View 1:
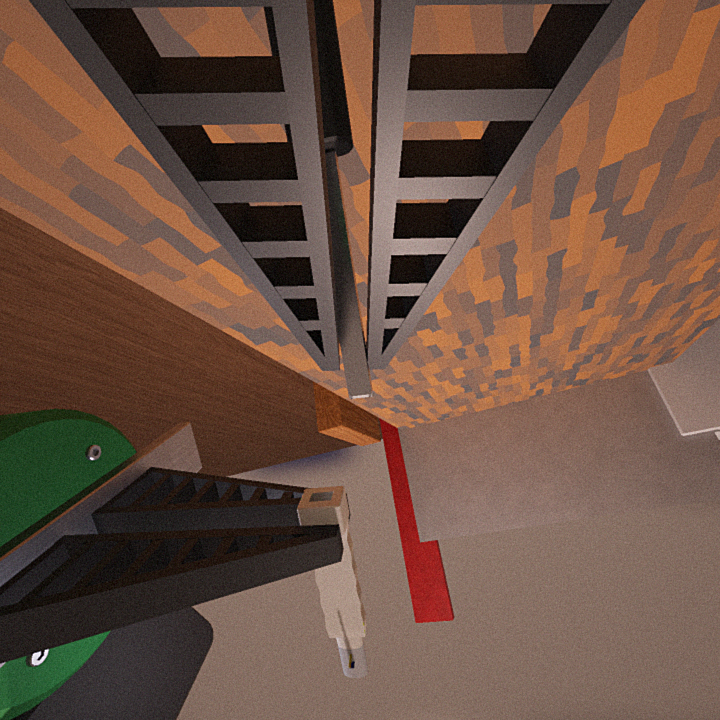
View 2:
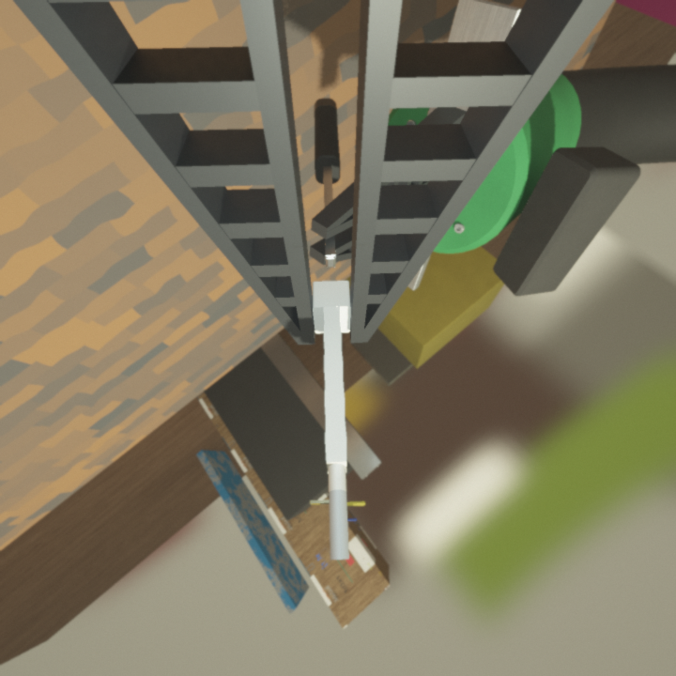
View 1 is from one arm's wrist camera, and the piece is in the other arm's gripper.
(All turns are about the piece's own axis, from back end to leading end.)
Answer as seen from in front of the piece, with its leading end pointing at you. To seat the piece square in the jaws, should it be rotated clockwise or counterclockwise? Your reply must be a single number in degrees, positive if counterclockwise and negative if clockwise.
0
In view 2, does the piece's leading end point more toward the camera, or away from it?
Away
